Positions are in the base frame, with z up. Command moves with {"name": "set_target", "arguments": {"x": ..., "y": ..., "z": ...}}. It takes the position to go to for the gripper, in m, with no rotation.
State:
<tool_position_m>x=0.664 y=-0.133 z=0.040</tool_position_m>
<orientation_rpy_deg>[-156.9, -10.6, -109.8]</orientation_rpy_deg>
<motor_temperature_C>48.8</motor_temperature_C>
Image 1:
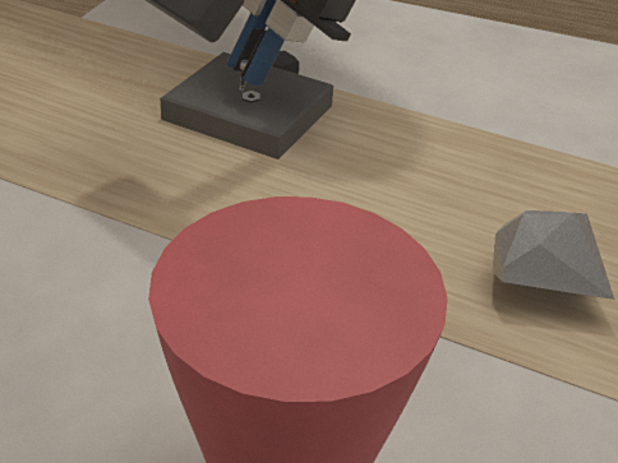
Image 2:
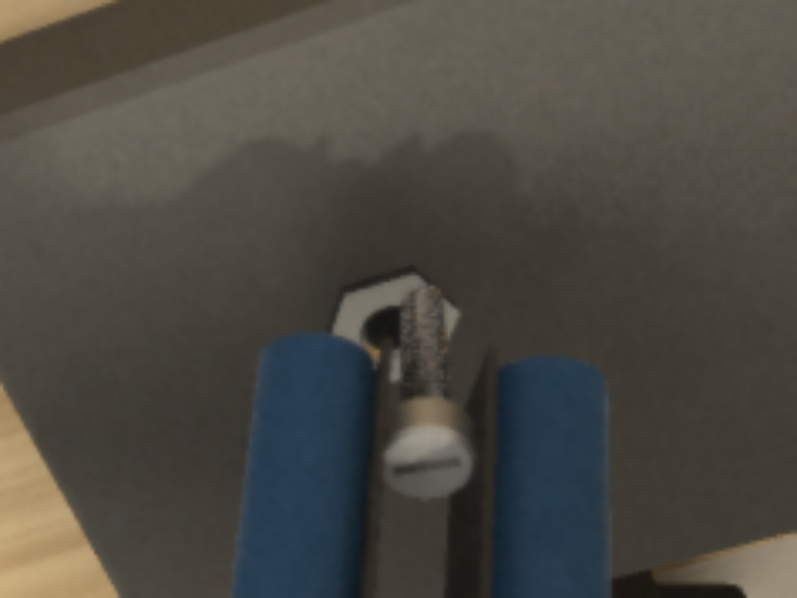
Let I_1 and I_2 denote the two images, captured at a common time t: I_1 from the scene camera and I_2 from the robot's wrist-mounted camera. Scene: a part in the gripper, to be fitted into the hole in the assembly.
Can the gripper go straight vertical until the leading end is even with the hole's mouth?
{"name": "set_target", "arguments": {"x": 0.664, "y": -0.133, "z": 0.032}}
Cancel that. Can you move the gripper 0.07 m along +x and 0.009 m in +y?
{"name": "set_target", "arguments": {"x": 0.734, "y": -0.124, "z": 0.040}}
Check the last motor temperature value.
48.8 C
